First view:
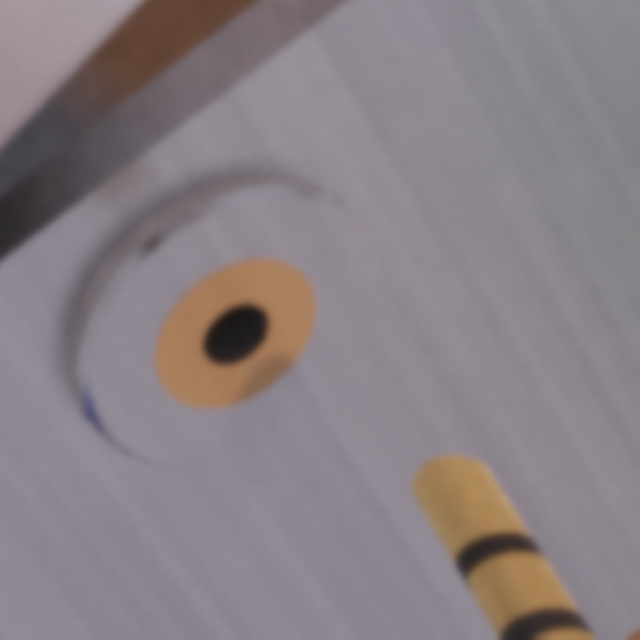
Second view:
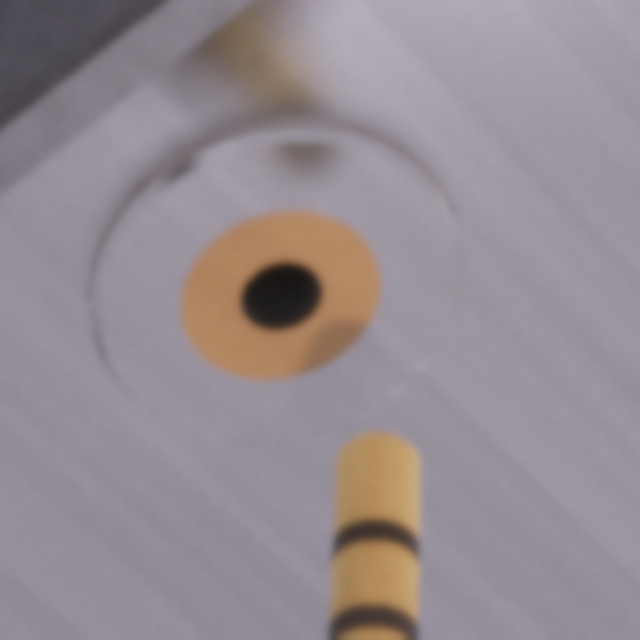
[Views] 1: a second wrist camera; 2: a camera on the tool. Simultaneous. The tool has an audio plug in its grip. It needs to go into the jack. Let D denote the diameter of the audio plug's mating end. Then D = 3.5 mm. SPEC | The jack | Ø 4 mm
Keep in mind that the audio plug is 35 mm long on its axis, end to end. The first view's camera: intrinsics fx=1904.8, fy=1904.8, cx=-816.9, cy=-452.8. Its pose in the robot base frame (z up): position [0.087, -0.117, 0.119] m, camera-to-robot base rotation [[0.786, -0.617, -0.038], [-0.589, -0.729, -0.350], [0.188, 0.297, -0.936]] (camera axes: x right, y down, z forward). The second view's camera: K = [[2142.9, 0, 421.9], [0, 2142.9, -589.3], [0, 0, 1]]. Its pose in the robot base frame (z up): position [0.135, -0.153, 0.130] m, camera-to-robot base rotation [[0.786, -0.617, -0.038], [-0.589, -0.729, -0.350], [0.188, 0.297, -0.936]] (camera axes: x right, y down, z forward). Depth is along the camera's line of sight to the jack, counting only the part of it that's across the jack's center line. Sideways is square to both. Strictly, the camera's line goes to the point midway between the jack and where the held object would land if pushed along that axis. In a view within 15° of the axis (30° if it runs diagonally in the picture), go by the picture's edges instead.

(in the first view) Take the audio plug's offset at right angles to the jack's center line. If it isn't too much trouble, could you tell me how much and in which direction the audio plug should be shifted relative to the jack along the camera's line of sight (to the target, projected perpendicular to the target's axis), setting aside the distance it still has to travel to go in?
2 mm toward the camera
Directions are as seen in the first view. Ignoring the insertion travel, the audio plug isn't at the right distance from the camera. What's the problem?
It's too far from the camera.
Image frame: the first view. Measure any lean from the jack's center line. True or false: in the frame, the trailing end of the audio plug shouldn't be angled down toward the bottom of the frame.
True
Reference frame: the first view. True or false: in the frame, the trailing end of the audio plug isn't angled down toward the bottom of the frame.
False
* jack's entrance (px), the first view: [235, 334]
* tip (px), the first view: [443, 470]
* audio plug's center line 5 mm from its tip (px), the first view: [505, 571]
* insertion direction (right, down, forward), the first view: [-0.19, -0.30, 0.94]
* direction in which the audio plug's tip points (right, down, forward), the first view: [0.01, -0.50, 0.87]
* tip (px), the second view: [378, 449]
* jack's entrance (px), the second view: [281, 296]
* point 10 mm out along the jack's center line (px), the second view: [311, 457]
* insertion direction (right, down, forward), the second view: [-0.19, -0.30, 0.94]
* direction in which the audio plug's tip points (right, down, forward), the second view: [0.01, -0.50, 0.87]
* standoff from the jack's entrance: 10 mm
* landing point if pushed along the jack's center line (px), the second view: [340, 282]
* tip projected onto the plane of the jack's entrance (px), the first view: [283, 322]
